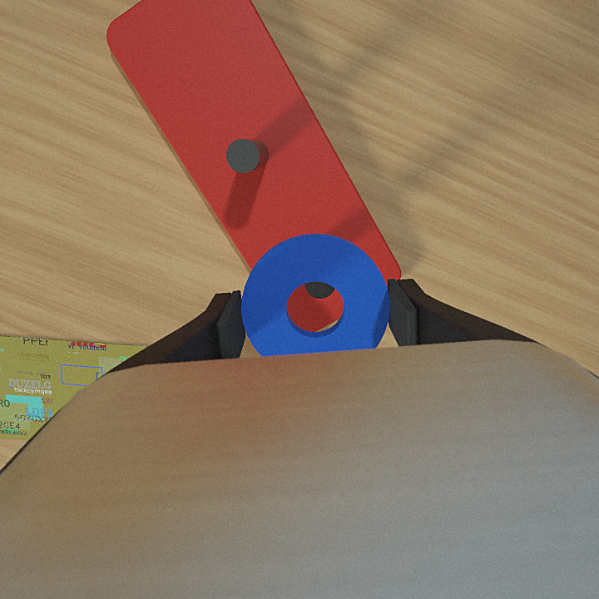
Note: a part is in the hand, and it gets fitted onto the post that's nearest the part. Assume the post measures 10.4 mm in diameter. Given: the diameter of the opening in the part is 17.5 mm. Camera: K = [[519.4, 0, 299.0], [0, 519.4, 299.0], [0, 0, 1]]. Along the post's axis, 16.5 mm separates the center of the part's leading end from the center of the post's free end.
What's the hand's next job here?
It's lined up and straight, so slide it straight on.
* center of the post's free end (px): x=320, y=283
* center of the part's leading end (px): x=315, y=305
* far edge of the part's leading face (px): x=321, y=370
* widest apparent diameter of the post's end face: 31 px
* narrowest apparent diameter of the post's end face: 30 px
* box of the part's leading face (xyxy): [243, 234, 386, 370]
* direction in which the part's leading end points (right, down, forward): [0.01, -0.28, 0.96]
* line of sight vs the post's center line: 14.7°
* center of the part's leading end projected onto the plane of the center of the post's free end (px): x=314, y=290
